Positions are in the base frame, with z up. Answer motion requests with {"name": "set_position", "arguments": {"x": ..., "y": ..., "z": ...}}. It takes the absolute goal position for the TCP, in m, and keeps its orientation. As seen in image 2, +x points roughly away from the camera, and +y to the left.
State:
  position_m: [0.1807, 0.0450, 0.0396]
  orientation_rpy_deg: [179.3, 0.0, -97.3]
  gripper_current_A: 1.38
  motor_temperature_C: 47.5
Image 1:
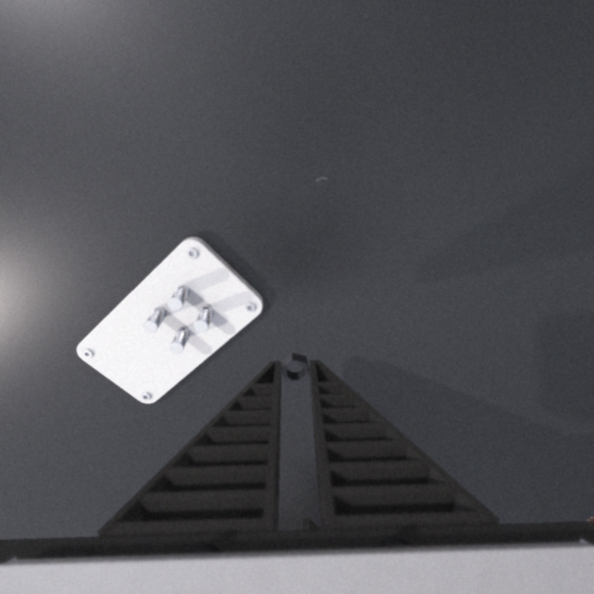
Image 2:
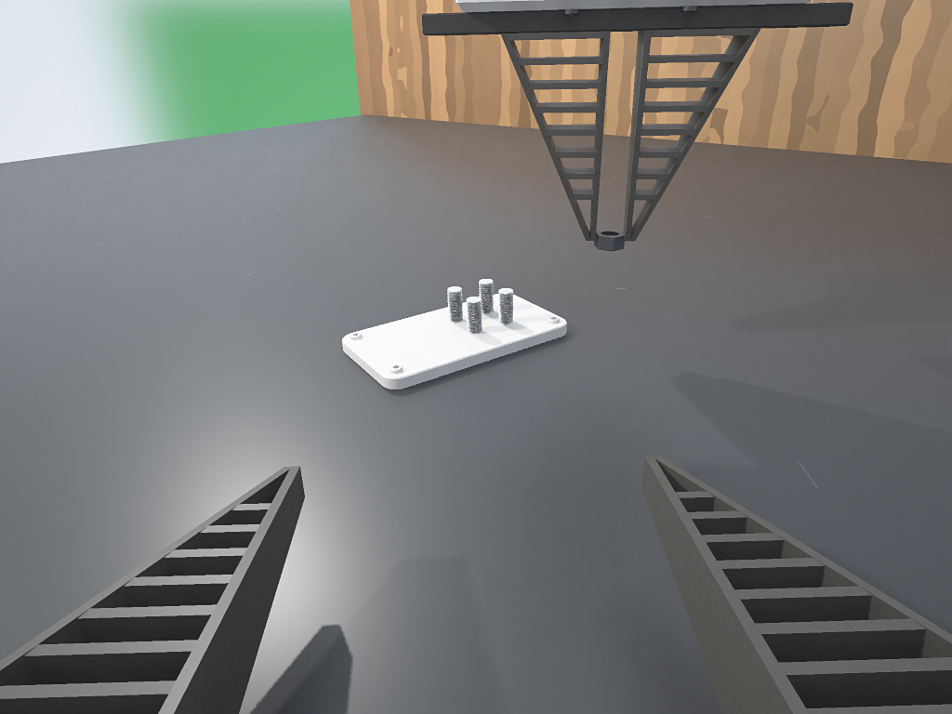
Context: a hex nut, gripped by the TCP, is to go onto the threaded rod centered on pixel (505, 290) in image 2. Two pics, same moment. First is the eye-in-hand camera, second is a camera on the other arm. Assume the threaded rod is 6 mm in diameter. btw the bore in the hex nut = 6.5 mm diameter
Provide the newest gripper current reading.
1.38 A
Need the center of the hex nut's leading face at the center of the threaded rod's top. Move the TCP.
{"name": "set_position", "arguments": {"x": 0.1912, "y": 0.0816, "z": 0.0198}}
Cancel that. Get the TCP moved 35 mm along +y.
{"name": "set_position", "arguments": {"x": 0.1807, "y": 0.0800, "z": 0.0396}}
